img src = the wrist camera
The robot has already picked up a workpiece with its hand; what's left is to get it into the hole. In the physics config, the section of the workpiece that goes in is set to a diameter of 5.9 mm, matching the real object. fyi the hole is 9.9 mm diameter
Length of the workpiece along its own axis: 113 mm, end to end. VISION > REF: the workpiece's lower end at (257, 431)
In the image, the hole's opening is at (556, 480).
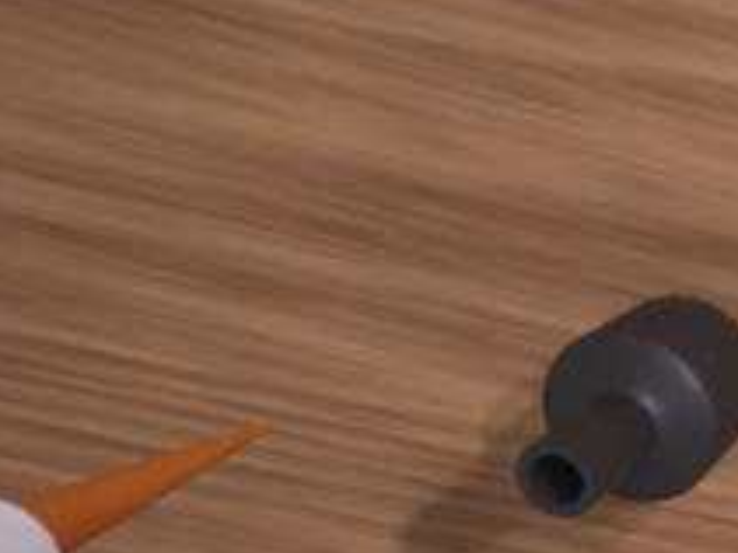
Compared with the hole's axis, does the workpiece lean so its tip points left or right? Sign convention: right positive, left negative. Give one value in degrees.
0
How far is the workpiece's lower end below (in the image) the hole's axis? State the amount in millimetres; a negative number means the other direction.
-32
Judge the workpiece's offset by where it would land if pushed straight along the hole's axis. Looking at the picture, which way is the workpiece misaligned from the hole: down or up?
Up
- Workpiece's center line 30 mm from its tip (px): (44, 527)
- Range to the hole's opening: 23.5 cm
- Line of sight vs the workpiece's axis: 38°
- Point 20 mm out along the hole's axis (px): (510, 517)
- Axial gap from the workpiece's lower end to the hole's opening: 79 mm
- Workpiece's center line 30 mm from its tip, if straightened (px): (44, 527)
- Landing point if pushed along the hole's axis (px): (545, 301)
